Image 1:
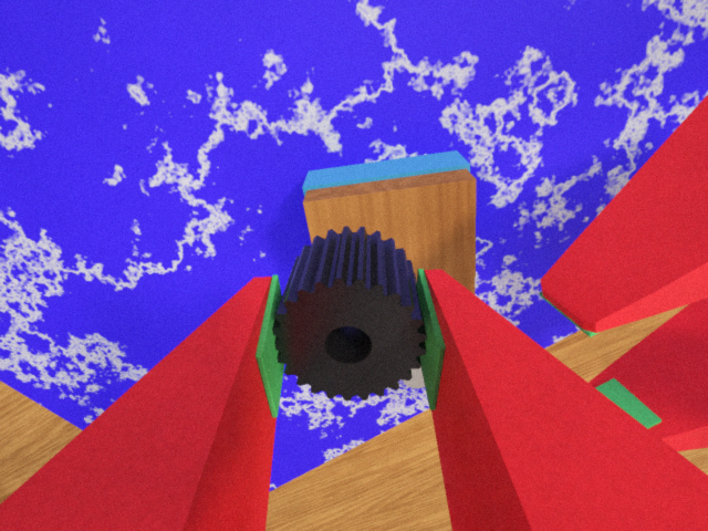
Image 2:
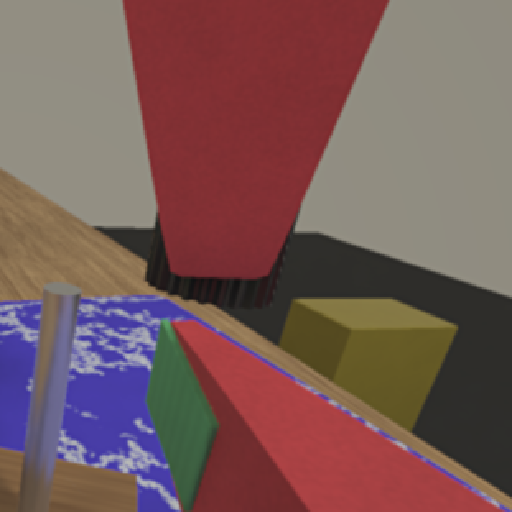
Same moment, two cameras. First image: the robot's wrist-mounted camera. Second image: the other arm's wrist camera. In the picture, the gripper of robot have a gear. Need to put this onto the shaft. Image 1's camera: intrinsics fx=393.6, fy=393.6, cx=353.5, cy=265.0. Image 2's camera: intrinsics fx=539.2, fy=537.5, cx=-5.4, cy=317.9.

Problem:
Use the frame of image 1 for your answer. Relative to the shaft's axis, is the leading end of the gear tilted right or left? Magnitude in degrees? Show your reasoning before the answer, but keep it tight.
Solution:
Leading end at (353, 283)
20 mm back along its center line: (348, 340)
If it were straight, that would be at (352, 340)
The difference has a component of 4.3 px left
At about 5.51 px/mm, that's 4.3 / 5.51 = 0.8 mm
Its tail end leans asin(0.8 / 20) = 2° that way, so its leading end points right
So: right, 2 degrees
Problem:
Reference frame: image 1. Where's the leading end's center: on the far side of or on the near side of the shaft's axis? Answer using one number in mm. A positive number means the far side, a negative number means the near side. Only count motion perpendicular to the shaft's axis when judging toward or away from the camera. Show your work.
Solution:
Image 1: leading end at (353, 283), shaft at (417, 377)
Image 2: leading end at (206, 288), shaft at (62, 288)
Let g be the gap along the axis, d the offset away from image 1's camera, and s the offset to the right in image 1
s ≈ -12.9 mm
In image 1 it looks -22.3 mm out along the axis: 0.71 g + 0.7 d + 0.06 s = -22.3
In image 2 it looks 32.2 mm across the axis (right is positive): -1.0 d - 0.07 s = 32.2
Solving: g = 0.5 mm, d = -31.3 mm
So: -31.3
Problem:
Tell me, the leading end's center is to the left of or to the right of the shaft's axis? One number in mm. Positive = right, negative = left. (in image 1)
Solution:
-12.9
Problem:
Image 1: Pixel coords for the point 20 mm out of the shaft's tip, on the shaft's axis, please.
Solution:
(430, 444)
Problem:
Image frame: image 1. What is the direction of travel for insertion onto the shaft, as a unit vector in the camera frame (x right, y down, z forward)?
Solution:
[0.00, -0.48, 0.88]
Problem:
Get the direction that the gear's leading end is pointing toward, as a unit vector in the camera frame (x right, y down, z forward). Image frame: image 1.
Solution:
[0.04, -0.48, 0.88]
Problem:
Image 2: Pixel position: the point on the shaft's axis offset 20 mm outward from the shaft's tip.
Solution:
(75, 195)
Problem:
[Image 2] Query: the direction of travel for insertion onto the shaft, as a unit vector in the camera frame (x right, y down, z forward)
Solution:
[-0.08, 0.92, 0.39]
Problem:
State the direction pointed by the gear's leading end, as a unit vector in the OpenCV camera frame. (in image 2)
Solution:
[-0.09, 0.93, 0.35]
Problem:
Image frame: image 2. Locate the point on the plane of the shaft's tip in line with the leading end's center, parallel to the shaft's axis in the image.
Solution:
(205, 291)
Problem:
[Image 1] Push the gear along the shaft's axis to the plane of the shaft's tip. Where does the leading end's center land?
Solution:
(353, 281)
